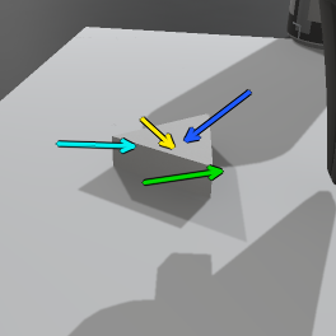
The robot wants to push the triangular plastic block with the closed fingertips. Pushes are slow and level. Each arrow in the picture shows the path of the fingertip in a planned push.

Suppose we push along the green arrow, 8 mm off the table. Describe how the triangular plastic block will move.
It slides, and turns counterclockwise by about 35° (seen from above).
